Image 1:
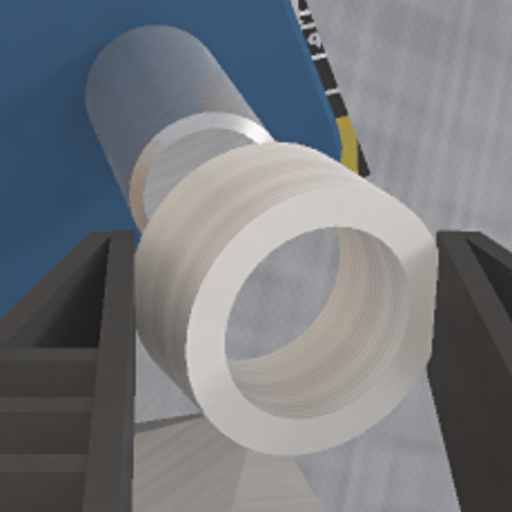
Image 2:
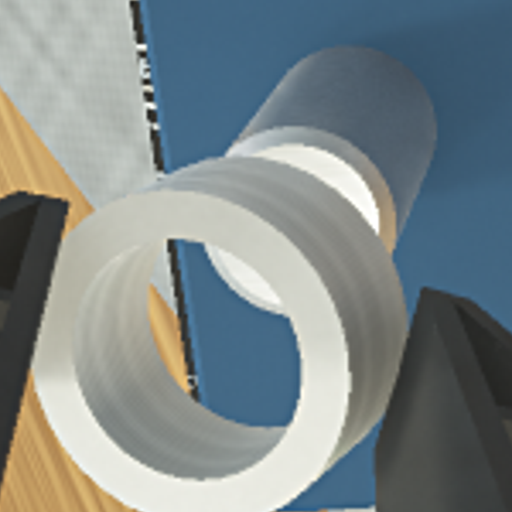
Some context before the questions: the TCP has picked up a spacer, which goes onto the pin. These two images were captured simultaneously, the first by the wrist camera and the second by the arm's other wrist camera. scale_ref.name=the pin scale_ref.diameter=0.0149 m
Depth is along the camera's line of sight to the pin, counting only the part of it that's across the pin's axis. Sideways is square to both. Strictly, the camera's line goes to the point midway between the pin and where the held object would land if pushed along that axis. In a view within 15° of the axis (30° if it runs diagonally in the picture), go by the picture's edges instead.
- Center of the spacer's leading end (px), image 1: (254, 271)
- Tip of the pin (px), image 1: (211, 194)
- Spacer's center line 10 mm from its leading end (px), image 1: (310, 317)
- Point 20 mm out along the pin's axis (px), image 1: (261, 280)
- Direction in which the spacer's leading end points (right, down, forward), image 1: [-0.39, -0.40, 0.83]
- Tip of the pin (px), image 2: (295, 226)
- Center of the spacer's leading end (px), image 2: (254, 315)
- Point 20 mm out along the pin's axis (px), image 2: (248, 308)
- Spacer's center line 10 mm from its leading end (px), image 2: (194, 355)
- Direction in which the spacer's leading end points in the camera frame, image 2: [0.33, -0.22, 0.92]
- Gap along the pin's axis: 19.4 mm
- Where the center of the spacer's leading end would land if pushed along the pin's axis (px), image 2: (299, 235)
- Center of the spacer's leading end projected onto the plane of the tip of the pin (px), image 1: (206, 188)
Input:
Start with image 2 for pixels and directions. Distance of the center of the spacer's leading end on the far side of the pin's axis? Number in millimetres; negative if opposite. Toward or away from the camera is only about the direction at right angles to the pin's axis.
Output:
0.5
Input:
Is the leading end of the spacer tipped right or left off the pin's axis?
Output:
Right
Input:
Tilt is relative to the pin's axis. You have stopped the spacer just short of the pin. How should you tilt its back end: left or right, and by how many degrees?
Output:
Right, 12°
